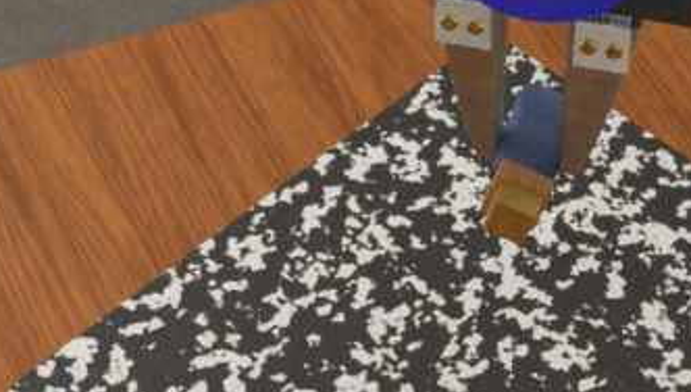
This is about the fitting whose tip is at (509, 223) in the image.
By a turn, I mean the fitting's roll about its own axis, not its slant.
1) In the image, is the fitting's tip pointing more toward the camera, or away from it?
Toward

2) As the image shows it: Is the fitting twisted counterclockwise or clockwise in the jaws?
Clockwise

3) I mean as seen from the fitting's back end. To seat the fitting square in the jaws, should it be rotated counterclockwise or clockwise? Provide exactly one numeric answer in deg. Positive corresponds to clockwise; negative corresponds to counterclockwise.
18

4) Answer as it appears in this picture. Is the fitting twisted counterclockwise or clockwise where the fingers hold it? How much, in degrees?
18° clockwise
